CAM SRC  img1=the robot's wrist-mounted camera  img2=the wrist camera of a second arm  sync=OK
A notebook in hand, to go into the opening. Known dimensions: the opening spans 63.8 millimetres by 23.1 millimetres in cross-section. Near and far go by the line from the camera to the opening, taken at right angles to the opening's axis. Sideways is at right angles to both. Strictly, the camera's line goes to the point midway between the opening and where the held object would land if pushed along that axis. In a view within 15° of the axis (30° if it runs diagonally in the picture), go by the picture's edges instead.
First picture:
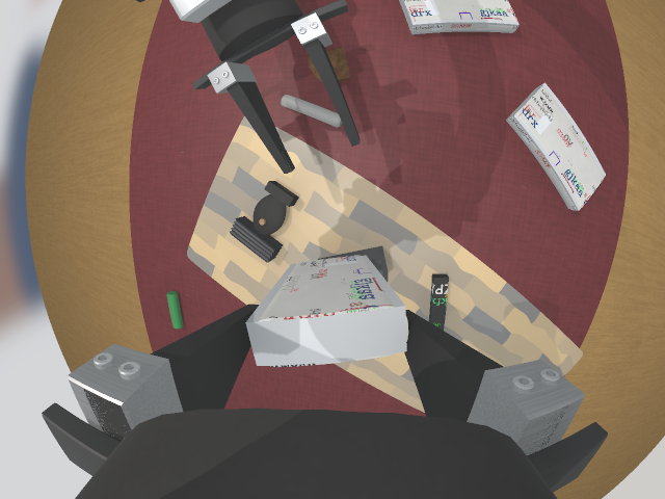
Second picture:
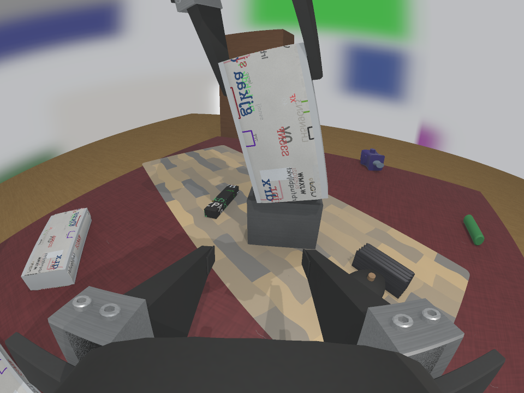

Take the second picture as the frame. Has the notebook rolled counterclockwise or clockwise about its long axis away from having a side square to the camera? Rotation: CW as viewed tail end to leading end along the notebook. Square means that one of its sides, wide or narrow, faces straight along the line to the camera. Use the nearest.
Clockwise
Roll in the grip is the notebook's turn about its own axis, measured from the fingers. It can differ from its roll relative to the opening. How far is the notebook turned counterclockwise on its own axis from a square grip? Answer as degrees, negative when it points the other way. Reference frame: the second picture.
9
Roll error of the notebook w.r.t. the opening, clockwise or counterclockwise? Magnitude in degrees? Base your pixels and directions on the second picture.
Clockwise, 7 degrees
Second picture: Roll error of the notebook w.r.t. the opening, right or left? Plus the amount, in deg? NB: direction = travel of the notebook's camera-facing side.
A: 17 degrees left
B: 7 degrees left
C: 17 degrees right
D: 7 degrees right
B
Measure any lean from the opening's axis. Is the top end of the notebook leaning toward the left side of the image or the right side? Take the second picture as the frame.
Left side
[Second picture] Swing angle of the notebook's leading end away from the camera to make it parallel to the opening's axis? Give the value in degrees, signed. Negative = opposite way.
-4
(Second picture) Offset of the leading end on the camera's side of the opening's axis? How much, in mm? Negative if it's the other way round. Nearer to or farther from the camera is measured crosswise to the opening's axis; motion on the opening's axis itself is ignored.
15.7
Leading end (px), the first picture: [330, 271]
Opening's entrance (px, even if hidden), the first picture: [344, 283]
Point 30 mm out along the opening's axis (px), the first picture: [337, 298]
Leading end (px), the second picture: [292, 194]
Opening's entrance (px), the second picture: [285, 195]
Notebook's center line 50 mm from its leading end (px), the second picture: [281, 140]
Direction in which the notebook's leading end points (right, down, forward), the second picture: [0.23, 0.84, 0.49]
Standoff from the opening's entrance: 9.6 mm
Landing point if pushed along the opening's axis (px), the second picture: [291, 203]
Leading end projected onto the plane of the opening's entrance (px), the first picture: [333, 268]
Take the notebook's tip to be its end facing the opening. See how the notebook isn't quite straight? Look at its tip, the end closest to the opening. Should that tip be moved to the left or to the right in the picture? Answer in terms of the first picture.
Right
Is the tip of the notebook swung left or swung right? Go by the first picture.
It's swung left.
